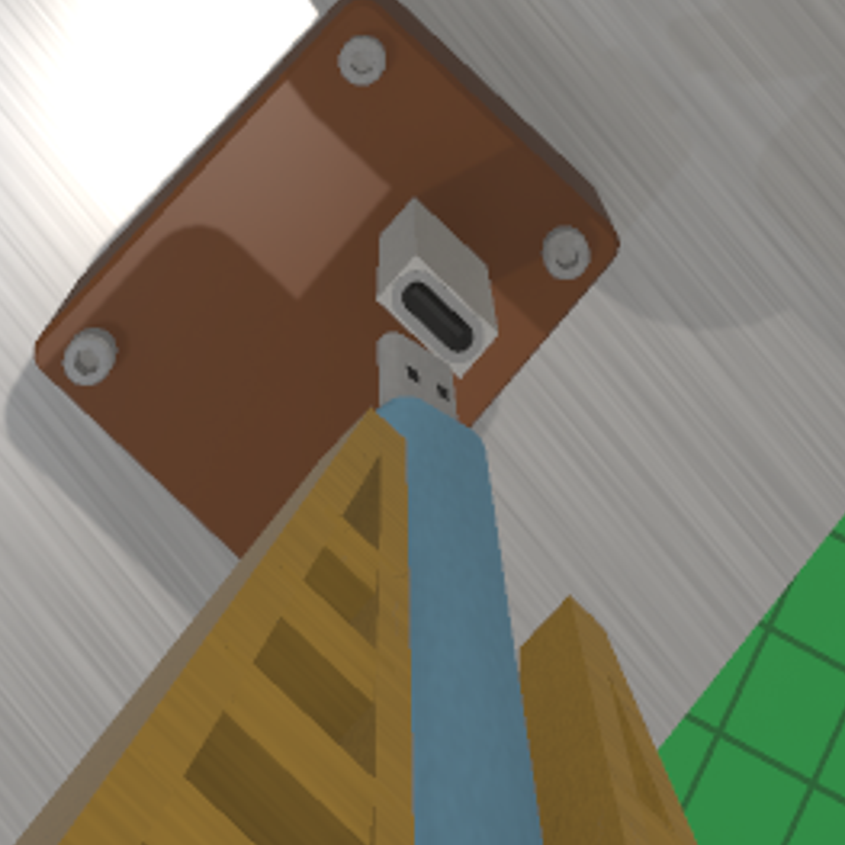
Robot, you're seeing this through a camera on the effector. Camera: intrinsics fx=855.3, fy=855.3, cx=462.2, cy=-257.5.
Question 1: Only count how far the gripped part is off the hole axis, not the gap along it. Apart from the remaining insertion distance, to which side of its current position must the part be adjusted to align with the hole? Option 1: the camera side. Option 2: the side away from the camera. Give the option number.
2
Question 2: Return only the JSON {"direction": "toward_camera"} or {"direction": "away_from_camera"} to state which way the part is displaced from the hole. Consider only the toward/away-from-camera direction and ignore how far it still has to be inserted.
{"direction": "toward_camera"}
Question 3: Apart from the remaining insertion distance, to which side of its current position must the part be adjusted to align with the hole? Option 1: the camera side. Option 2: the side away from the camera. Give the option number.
2
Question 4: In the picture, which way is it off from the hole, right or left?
left
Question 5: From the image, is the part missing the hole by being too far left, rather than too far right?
Yes
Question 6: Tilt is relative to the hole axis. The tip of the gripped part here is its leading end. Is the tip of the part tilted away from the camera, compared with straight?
No
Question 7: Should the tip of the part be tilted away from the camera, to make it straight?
Yes
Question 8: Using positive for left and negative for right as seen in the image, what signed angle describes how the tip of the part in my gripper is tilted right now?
3°
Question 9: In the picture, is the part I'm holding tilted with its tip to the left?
Yes
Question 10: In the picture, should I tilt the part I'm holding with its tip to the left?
No
